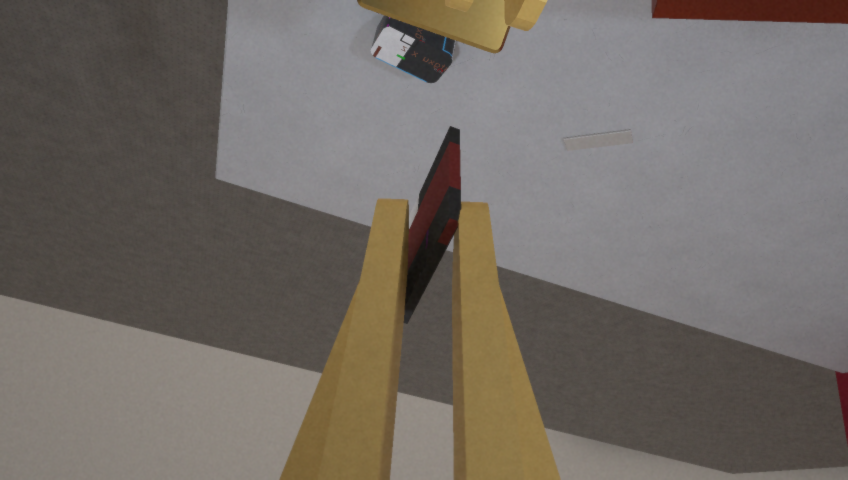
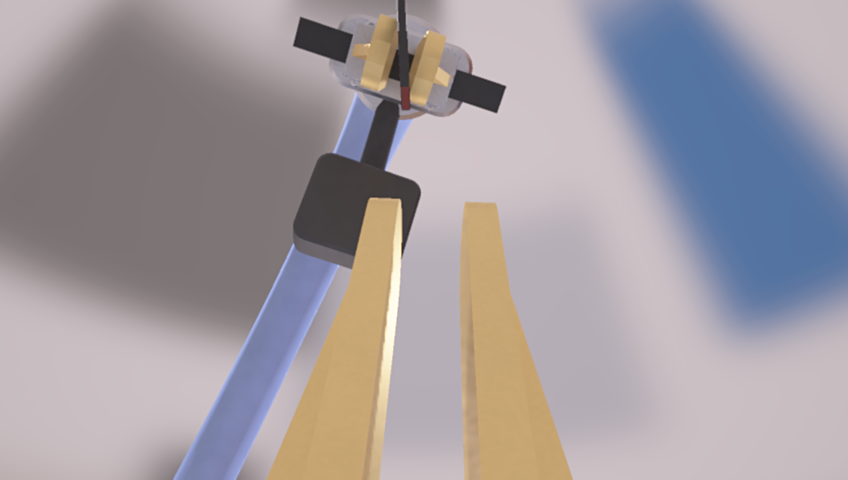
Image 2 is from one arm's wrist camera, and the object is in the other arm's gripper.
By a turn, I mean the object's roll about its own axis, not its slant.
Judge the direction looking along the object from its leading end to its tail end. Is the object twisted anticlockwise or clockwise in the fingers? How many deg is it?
20° anticlockwise
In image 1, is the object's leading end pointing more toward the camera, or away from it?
Away
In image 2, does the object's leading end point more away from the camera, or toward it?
Toward
